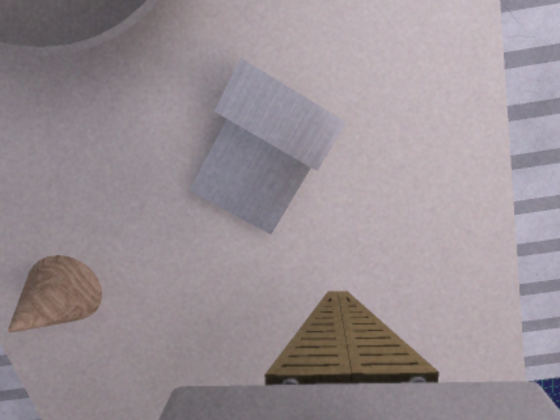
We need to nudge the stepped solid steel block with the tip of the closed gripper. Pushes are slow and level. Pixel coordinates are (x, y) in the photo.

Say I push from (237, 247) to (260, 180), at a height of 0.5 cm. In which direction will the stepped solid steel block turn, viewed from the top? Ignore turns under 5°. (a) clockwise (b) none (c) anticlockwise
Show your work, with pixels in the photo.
In the photo, it goes mostly up.
The center of mass is at (273, 136).
The push's line passes through the center of mass.
Pushing up, through the center of mass, slides it with almost no turn.
Answer: b
